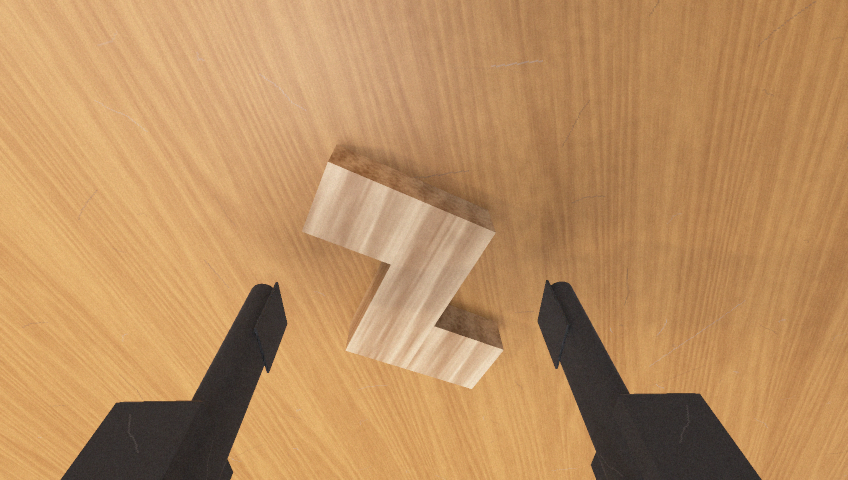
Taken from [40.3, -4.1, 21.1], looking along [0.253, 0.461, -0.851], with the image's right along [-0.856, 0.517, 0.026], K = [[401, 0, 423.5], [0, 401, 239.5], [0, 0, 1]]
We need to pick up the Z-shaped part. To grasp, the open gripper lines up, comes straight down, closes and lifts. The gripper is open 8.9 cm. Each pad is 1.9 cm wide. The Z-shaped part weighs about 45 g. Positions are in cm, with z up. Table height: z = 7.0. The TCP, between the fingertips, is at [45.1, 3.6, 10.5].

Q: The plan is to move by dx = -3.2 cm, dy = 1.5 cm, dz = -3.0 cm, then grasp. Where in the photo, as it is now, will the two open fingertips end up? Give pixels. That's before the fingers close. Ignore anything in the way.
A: [390, 244] and [608, 243]

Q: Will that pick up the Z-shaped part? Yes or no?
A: No
